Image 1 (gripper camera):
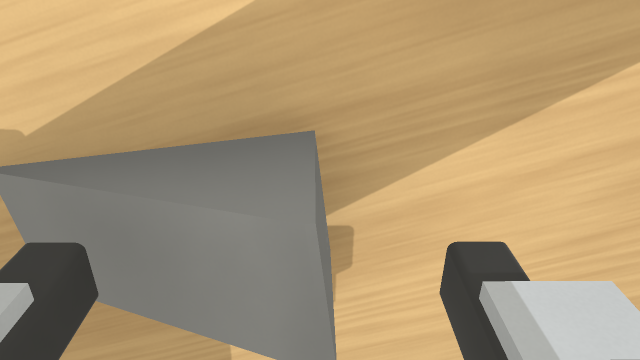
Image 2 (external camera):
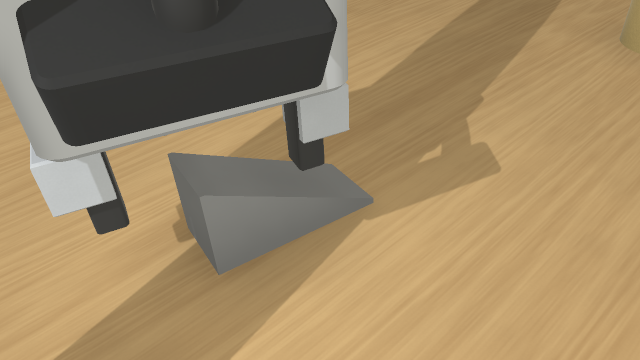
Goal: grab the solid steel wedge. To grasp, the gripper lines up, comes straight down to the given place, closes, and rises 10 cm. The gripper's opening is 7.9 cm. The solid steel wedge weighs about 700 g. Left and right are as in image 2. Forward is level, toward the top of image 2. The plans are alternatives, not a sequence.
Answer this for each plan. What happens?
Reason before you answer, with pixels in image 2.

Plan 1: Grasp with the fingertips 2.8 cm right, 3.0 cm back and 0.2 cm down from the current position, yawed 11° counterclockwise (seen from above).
Open fingertips: [183, 280] and [345, 195]
Their height above the table: 3.0 cm
Way in: clear.
Between the pads: nothing. They close 1.2 cm to the side of it.
Answer: The fingers miss it, and close on air.

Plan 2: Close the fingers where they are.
Open fingertips: [128, 216] and [294, 164]
Their height above the table: 3.2 cm
Way in: clear.
The fingers overlap it by 1.4 cm from their tips.
They meet a corner or a slope.
That's too steep for friction to hold.
Answer: It slips out of the fingers as they lift.
